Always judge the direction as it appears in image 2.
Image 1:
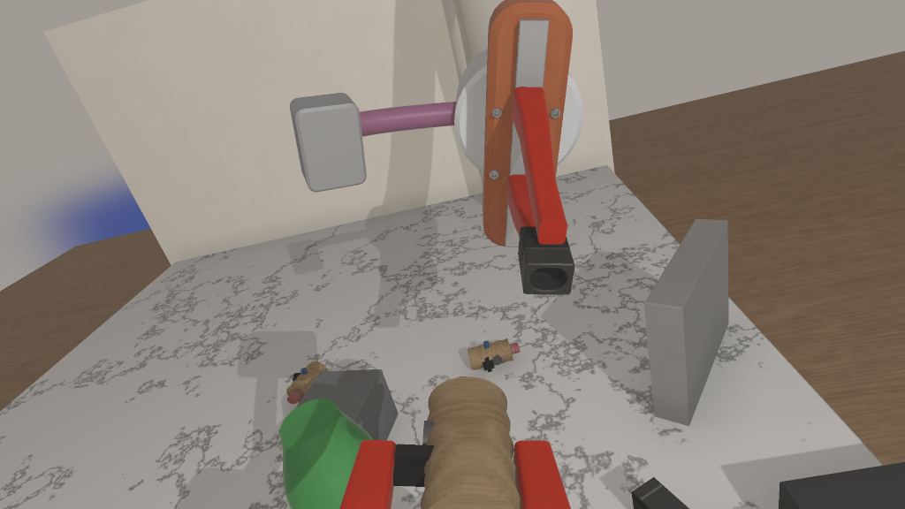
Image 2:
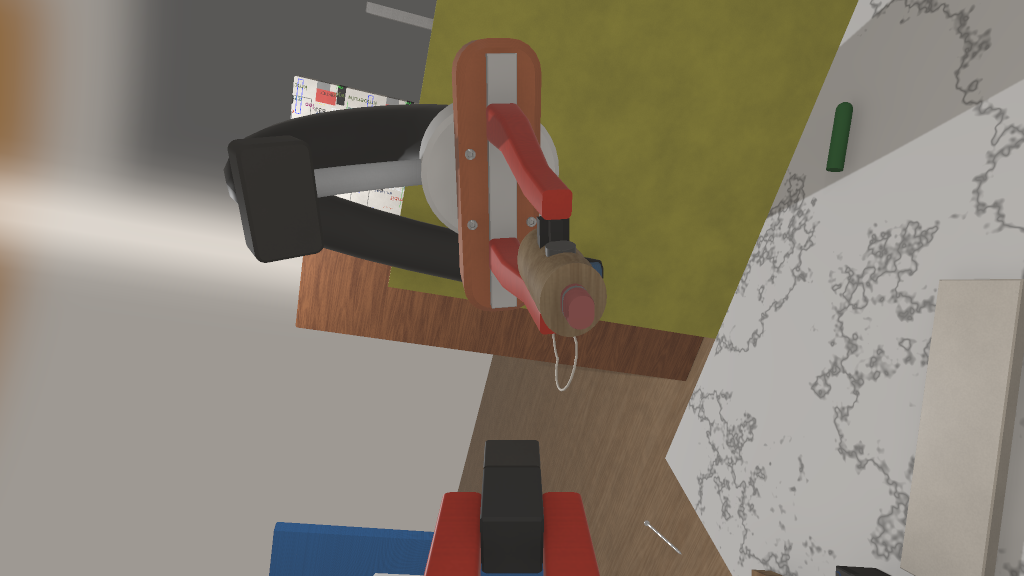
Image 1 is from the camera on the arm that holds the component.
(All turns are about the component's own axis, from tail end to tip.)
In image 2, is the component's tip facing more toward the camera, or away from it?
Toward
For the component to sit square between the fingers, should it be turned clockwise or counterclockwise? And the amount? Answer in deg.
Clockwise, 3°
